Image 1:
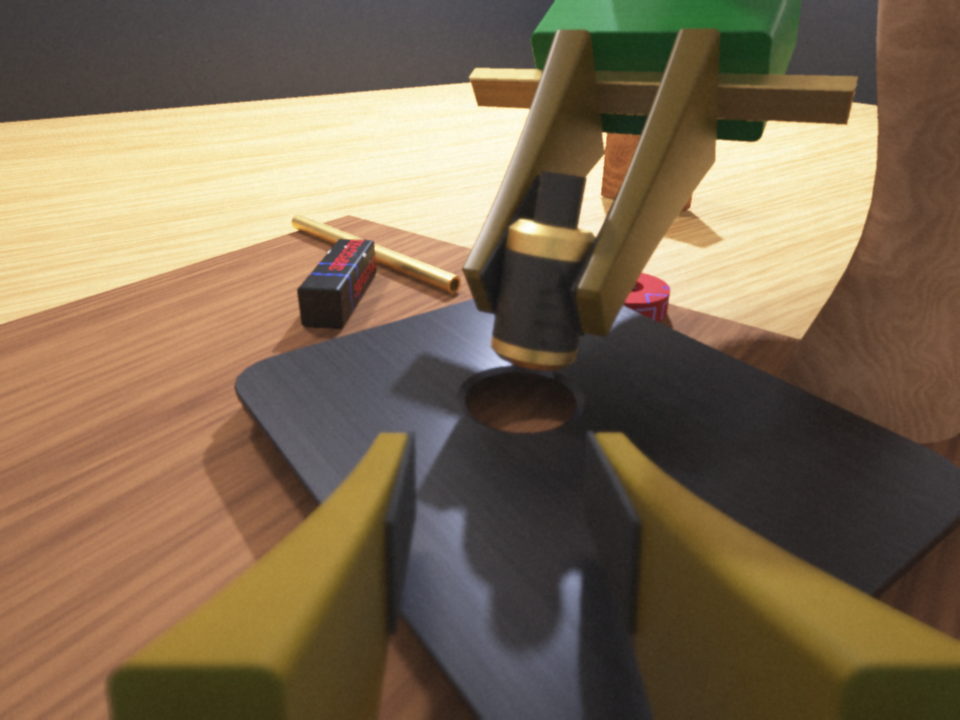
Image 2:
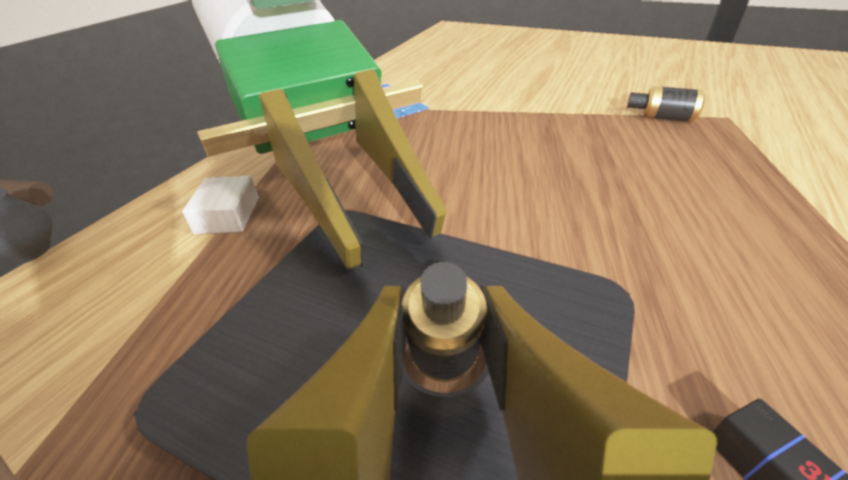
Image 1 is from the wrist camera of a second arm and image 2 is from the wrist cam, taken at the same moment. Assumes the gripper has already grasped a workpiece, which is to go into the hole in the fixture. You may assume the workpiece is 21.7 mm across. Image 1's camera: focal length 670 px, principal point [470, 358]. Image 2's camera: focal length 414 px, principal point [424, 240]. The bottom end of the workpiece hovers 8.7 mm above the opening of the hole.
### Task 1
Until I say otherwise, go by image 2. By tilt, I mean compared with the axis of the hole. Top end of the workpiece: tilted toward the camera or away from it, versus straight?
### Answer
Toward
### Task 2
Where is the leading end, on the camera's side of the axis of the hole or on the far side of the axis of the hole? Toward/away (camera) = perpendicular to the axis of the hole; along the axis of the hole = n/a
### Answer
camera's side
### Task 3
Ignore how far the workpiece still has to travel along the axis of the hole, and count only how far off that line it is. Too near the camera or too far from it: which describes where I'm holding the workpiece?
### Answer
Too near the camera.
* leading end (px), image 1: [531, 359]
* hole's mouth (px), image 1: [520, 396]
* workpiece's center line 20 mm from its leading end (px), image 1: [545, 281]
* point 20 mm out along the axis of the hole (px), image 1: [524, 326]
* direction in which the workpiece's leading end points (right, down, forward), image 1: [-0.15, 0.95, 0.26]
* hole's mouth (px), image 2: [444, 352]
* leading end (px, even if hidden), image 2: [444, 348]
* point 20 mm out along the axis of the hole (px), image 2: [444, 314]
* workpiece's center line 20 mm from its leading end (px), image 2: [443, 325]
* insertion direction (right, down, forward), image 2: [0.04, 0.76, 0.65]
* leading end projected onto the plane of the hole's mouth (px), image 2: [444, 364]
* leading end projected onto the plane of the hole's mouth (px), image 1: [529, 388]
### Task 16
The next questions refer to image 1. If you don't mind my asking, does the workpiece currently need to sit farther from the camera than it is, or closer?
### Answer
closer
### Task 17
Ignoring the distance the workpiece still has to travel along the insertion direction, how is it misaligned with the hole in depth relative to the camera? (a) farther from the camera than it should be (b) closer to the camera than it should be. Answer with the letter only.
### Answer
a
